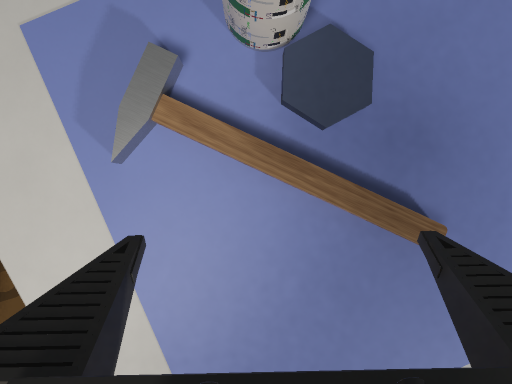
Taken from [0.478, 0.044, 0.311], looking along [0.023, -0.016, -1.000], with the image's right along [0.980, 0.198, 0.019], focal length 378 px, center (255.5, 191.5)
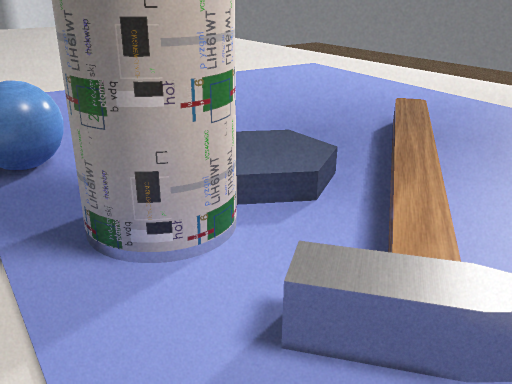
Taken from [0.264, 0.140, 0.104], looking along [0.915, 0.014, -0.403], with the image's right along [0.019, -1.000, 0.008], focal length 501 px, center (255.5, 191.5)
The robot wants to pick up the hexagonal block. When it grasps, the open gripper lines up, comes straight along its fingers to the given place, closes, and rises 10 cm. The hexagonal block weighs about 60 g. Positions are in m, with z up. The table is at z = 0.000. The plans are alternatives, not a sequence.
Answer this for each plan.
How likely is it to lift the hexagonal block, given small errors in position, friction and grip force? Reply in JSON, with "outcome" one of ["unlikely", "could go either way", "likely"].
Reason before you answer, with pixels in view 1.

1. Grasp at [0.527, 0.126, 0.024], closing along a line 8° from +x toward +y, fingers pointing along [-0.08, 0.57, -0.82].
Open fingertips: [279, 86] and [387, 93]
Their height above the table: 0.024 m
Way in: clear.
Between the pads: nothing. They close 0.009 m short of it.
Answer: {"outcome": "unlikely"}

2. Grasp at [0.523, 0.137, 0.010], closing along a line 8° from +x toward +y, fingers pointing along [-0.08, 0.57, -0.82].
Open fingertips: [275, 77] and [378, 84]
Their height above the table: 0.010 m
Way in: clear.
The fingers overlap it by 0.008 m from their tips.
Width at the pads: 0.069 m
Once gripped, the pads press on it head-on.
Weight: about 60 g
Center of mass: [326, 78]
The pads can hold that.
Answer: {"outcome": "likely"}

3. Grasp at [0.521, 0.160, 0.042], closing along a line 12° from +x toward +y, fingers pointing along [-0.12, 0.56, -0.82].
Open fingertips: [282, 34] and [397, 34]
Their height above the table: 0.042 m
Way in: clear.
Between the pads: nothing. They close 0.031 m short of it.
Answer: {"outcome": "unlikely"}
